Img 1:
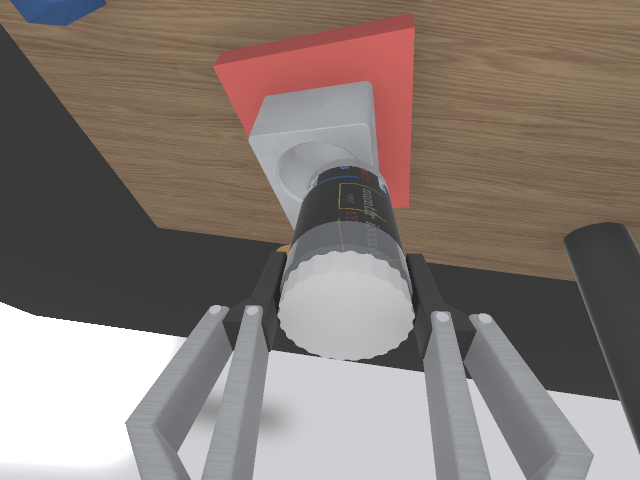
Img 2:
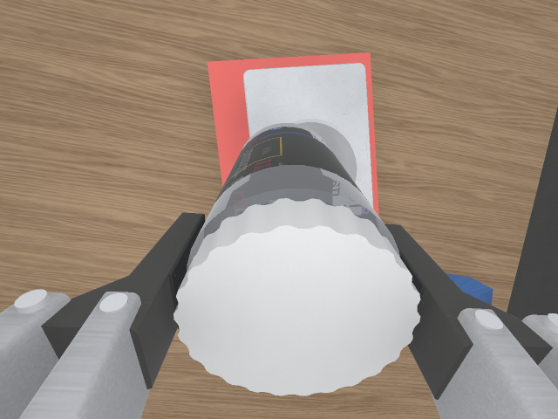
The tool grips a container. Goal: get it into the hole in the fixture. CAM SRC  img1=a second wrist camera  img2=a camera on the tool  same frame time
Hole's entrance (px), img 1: [321, 179]
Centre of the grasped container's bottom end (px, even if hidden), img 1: [346, 197]
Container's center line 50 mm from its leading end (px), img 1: [345, 236]
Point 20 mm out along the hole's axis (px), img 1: [317, 198]
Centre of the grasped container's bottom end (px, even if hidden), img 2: [285, 172]
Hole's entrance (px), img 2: [312, 170]
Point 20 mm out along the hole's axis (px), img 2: [319, 169]
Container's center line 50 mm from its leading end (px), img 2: [288, 208]
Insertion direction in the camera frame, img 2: [-0.10, -0.11, 0.99]
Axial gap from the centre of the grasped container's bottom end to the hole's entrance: 20 mm
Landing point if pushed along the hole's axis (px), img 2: [281, 173]
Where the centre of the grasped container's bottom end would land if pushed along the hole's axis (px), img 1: [348, 177]
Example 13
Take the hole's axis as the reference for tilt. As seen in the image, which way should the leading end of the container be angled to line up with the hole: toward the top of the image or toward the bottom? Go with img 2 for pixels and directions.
bottom
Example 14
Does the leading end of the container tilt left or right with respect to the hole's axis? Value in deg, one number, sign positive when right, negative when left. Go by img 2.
5
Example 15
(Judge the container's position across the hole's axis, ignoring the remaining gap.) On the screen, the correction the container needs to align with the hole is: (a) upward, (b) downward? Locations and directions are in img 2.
(a) upward
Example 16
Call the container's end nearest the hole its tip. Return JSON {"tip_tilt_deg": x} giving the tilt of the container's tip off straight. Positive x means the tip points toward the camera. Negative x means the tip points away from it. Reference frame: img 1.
{"tip_tilt_deg": -22}
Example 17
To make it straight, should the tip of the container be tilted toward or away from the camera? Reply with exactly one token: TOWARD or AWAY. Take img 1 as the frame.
TOWARD
